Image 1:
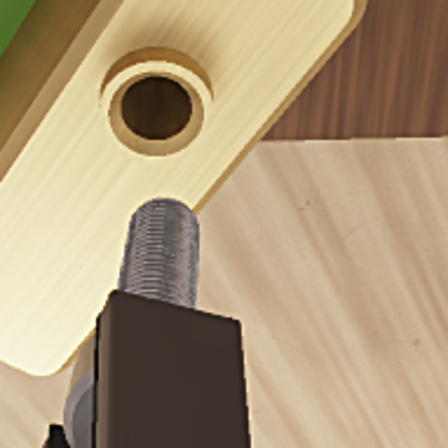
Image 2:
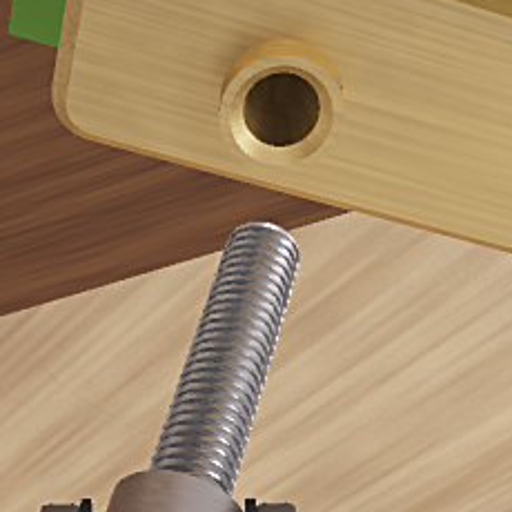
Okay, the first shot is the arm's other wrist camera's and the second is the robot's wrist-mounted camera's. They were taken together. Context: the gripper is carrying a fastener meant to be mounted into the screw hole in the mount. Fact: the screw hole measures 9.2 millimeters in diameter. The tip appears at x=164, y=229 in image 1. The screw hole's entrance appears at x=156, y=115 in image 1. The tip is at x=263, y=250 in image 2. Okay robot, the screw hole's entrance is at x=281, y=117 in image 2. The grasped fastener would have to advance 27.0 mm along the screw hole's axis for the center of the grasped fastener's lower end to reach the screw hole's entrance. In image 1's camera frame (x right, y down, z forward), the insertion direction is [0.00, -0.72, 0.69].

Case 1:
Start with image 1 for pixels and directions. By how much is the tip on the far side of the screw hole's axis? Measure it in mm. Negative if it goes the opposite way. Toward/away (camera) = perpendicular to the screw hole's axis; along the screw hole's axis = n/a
-1.7
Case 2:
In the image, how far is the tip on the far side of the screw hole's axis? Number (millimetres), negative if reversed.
-1.7
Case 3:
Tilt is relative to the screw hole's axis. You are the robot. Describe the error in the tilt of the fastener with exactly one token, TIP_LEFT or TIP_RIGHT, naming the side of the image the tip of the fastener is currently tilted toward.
TIP_RIGHT
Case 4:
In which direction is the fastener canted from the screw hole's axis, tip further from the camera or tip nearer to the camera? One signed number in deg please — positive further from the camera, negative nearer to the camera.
14
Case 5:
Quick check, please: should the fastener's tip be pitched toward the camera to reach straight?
Yes
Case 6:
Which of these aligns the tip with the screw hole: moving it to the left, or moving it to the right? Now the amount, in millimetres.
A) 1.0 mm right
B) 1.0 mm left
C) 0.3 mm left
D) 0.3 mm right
B
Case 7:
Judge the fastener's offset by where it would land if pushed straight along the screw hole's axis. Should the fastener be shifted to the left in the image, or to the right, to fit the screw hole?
It should be shifted to the left.
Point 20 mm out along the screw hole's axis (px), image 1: x=155, y=205
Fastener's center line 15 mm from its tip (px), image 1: x=157, y=287
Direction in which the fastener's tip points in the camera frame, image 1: [0.05, -0.54, 0.84]
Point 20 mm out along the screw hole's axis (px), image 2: x=282, y=214
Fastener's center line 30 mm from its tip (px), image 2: x=191, y=478
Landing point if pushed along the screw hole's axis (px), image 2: x=265, y=113
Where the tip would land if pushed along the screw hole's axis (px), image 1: x=164, y=102
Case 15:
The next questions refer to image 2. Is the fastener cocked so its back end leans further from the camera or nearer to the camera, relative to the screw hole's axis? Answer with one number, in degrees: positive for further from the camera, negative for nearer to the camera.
7
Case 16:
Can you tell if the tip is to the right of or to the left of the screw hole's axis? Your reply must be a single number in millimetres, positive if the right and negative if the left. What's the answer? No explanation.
-1.9
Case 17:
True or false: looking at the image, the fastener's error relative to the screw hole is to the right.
False
